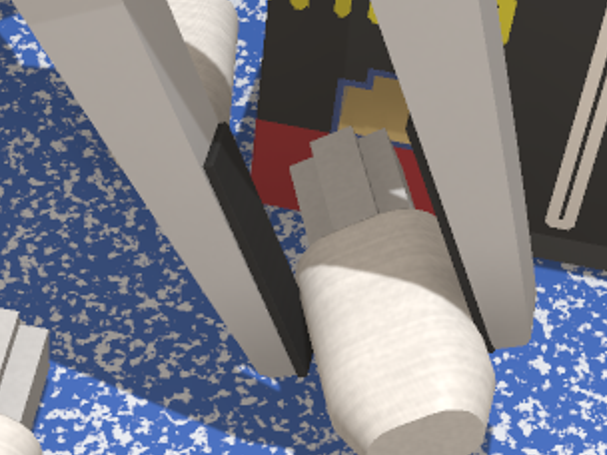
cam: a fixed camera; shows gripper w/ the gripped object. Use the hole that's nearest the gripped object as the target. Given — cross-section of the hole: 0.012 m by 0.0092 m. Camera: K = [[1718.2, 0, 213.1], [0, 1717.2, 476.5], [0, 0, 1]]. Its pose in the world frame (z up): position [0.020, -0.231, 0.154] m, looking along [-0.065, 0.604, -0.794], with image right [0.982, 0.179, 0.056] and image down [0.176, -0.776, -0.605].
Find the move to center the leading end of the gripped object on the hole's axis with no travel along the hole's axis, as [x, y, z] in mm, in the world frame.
[3.7, -0.1, -1.2]
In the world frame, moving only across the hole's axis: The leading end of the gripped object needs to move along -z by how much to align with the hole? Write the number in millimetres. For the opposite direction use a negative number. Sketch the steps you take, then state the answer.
Move right ≈ 3.7 mm, along [1.00, -0.04, -0.06]
Move to the far side ≈ 1.0 mm, along [-0.06, 0.00, -1.00]
z: 3.7 × -0.06 + 1.0 × -1.0 = -1.2 mm
=> 1.2
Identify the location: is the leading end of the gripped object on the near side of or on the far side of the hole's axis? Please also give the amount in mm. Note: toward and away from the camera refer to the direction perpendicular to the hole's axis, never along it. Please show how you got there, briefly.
Tip at (345, 165), hole at (390, 117)
Gap along the axis ≈ 11.1 mm
Pushed straight in, it lands at (361, 103)
Its miss has a component of 6.8 px to the near side
Scale that way ≈ 6.63 px/mm
Offset = 6.8 / 6.63 = 1.0 mm
=> Near side, 1.0 mm
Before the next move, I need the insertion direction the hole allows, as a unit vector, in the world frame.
[0.04, 1.00, 0.00]
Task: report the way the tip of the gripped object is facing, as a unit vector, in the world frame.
[-0.32, 0.95, -0.03]
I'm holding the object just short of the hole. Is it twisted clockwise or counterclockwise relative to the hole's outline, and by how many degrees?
Counterclockwise, 25 degrees.
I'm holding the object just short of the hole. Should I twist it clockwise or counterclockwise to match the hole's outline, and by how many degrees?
Clockwise, 25 degrees.
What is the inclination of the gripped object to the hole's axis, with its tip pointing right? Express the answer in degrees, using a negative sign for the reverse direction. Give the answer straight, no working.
-20
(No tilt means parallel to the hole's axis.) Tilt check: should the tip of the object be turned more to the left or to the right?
right
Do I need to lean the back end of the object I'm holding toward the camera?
No.
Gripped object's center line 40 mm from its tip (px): (421, 430)
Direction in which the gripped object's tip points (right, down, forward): [-0.14, -0.77, 0.62]
